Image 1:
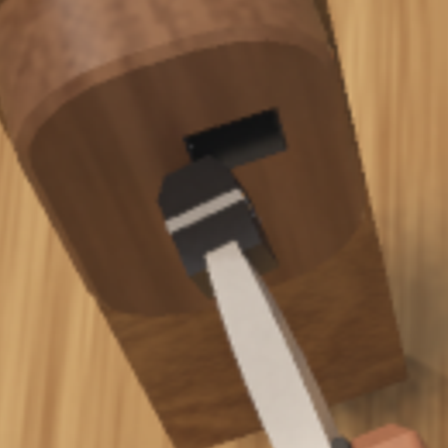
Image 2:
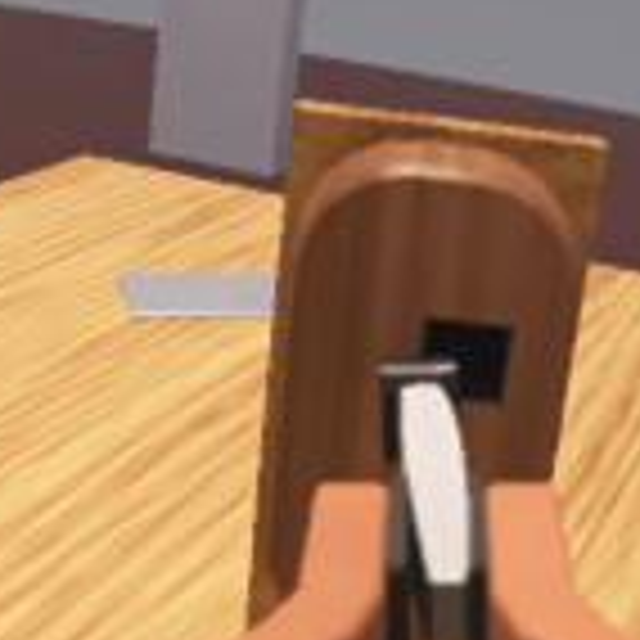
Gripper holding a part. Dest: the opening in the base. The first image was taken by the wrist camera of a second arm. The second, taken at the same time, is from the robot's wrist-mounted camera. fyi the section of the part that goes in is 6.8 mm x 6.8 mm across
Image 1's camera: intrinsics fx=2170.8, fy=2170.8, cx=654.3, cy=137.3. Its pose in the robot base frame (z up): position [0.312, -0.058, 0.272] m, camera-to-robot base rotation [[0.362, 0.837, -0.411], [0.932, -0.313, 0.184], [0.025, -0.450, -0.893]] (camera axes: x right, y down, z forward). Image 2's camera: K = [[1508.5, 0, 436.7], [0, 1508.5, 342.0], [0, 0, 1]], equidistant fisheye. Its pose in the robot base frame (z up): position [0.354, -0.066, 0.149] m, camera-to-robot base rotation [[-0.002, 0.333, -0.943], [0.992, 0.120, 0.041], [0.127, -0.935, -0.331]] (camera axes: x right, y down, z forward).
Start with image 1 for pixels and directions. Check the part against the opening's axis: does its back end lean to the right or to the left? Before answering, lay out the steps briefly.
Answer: Tip at (193, 173)
20 mm back along its center line: (276, 368)
If it were straight, that would be at (257, 371)
The difference has a component of 18.6 px to the right
At about 11.94 px/mm, that's 18.6 / 11.94 = 1.6 mm
Its back end leans asin(1.6 / 20) = 5° that way, so its tip points to the left
Answer: right

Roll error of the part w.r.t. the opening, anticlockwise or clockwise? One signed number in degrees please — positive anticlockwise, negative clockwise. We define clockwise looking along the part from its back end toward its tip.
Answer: 7

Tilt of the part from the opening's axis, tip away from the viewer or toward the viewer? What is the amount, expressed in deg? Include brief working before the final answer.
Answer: Tip at (193, 173)
20 mm back along its center line: (276, 368)
If it were straight, that would be at (257, 371)
The difference has a component of 3.4 px away from the viewer
At about 4.43 px/mm, that's 3.4 / 4.43 = 0.8 mm
Its back end leans asin(0.8 / 20) = 2° that way, so its tip points toward the viewer
Answer: 2° toward

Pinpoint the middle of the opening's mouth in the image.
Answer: (236, 143)

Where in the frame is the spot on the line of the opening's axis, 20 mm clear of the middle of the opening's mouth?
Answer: (303, 341)

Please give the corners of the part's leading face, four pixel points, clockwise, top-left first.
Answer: (164, 175), (209, 154), (221, 172), (177, 192)

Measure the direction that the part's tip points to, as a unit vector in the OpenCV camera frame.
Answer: [-0.43, -0.83, 0.36]

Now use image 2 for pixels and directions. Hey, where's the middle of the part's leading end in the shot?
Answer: (414, 380)

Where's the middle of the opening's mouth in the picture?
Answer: (463, 363)

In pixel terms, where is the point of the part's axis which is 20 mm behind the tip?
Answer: (428, 476)

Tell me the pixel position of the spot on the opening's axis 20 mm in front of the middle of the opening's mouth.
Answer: (467, 447)

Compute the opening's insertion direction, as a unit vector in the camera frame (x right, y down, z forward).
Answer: [0.00, -0.33, 0.94]

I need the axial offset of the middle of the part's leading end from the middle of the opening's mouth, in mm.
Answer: 0.4

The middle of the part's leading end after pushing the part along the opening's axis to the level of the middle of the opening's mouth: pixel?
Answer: (414, 378)

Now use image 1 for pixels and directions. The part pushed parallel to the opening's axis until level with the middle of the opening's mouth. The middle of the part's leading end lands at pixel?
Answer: (192, 170)

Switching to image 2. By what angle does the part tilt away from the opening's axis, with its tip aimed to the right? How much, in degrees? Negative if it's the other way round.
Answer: -4
